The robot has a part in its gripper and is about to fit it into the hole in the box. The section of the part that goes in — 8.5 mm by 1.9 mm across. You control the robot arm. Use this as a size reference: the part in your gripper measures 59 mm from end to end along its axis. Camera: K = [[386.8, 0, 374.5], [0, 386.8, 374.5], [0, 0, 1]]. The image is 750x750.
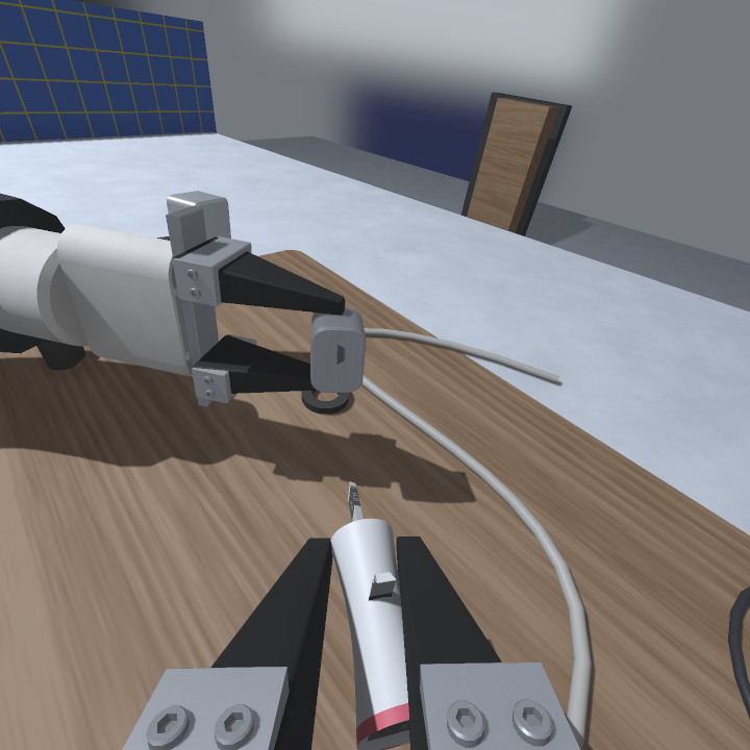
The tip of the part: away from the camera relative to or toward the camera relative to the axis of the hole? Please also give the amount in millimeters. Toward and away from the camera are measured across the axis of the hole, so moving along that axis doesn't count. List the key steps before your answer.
Tip at (351, 489), hole at (340, 355)
Gap along the axis ≈ 65.5 mm
Pushed straight in, it lands at (342, 371)
Its miss has a component of 15.7 px away from the camera
Scale that way ≈ 1.87 px/mm
Offset = 15.7 / 1.87 = 8.4 mm
=> away, 8.4 mm
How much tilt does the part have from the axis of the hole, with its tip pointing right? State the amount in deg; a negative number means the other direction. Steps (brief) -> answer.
Tip at (351, 489)
50 mm back along its center line: (390, 680)
If it were straight, that would be at (367, 684)
The difference has a component of 24.1 px right
At about 4.76 px/mm, that's 24.1 / 4.76 = 5.1 mm
Its back end leans asin(5.1 / 50) = 6° that way, so its tip points left
=> -6
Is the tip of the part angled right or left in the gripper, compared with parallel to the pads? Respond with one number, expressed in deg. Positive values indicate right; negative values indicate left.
-12
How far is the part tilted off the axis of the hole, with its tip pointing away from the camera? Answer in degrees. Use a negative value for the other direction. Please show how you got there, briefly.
Tip at (351, 489)
50 mm back along its center line: (390, 680)
If it were straight, that would be at (367, 684)
The difference has a component of 1.3 px away from the camera
At about 1.66 px/mm, that's 1.3 / 1.66 = 0.8 mm
Its back end leans asin(0.8 / 50) = 1° that way, so its tip points toward the camera
=> -1
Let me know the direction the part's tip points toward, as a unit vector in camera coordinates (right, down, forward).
[-0.21, -0.58, 0.79]
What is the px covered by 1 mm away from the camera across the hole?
1.9
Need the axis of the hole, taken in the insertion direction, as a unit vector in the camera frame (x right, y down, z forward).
[-0.11, -0.58, 0.81]
